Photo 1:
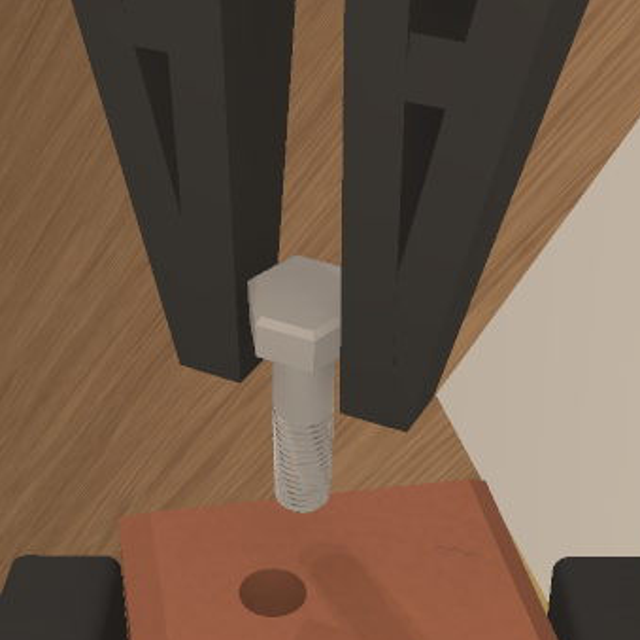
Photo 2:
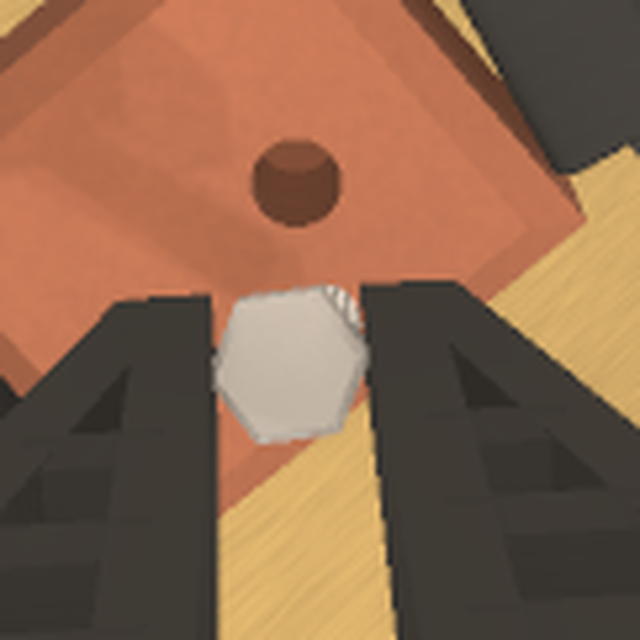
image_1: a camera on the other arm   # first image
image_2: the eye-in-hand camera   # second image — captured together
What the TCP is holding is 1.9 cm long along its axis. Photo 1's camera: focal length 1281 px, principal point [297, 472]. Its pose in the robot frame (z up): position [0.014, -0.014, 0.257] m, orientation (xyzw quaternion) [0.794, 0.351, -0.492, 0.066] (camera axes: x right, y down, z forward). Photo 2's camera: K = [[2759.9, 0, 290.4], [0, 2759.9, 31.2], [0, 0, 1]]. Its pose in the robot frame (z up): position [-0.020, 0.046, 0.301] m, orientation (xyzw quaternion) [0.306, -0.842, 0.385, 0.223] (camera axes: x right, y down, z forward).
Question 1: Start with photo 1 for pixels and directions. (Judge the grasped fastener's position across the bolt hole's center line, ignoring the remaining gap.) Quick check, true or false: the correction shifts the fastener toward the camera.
True
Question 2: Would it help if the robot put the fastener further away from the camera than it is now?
No
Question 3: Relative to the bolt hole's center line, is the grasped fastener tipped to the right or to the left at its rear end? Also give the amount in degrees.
1° left
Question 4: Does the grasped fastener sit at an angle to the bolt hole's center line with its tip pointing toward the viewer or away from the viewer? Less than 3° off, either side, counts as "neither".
Away
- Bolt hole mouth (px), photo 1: [272, 592]
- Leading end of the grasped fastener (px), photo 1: [302, 491]
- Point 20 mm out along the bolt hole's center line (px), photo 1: [276, 348]
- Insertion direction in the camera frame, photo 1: [-0.02, 0.77, 0.64]
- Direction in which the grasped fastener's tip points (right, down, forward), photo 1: [0.00, 0.61, 0.79]
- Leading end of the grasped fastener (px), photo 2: [322, 323]
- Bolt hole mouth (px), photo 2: [296, 183]
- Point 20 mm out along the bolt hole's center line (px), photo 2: [297, 298]
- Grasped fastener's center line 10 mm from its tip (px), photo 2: [305, 345]
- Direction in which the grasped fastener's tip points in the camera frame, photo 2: [0.09, 0.00, 1.00]
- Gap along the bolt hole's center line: 3.9 mm
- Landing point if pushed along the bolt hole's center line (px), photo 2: [321, 299]
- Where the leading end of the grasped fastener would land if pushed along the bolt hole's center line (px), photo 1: [301, 533]
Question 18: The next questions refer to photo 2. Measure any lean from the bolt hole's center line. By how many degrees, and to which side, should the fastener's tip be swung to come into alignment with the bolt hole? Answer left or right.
5 degrees, left
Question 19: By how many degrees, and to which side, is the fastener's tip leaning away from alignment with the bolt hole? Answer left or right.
5 degrees, right
